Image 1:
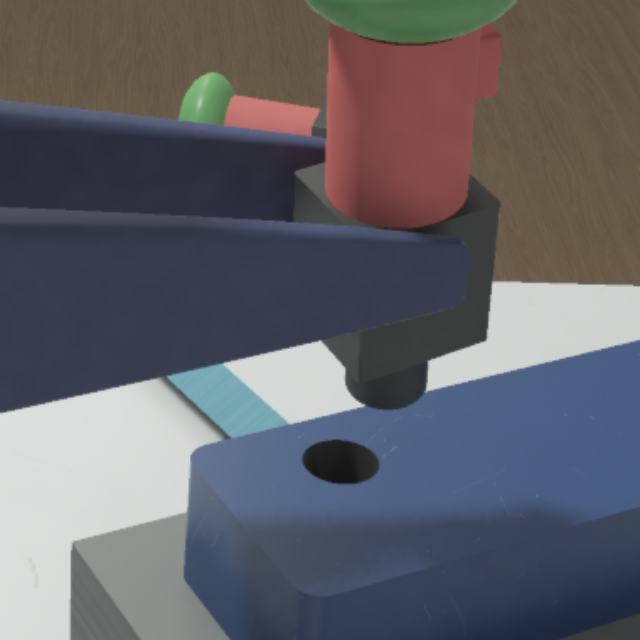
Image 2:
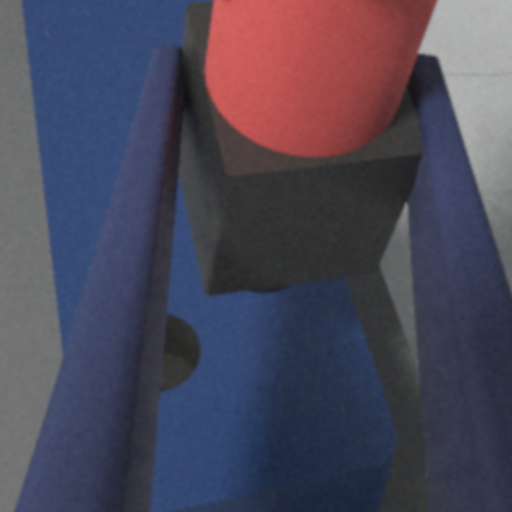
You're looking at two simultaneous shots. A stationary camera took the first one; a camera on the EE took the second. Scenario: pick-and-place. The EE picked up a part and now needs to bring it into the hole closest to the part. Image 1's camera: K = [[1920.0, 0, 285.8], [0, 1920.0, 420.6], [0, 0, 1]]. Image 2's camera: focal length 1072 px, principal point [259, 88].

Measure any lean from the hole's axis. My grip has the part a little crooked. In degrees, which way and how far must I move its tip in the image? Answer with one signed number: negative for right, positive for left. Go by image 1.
3.1°

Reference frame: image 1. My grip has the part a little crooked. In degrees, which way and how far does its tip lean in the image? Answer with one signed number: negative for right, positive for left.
-3.1°

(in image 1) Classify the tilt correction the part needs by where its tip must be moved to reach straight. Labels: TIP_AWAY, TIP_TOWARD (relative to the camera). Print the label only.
TIP_TOWARD

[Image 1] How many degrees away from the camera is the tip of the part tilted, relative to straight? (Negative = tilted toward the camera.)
7.5°

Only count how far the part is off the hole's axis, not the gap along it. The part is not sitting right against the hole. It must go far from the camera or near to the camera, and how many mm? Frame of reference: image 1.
Far from the camera, by 12.2 mm.

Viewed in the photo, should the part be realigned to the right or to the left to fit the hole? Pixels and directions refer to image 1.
Left

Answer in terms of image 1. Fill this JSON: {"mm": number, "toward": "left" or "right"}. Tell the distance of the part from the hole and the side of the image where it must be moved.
{"mm": 5.2, "toward": "left"}

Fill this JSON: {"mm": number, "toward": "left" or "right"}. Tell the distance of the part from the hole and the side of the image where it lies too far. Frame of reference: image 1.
{"mm": 5.2, "toward": "right"}
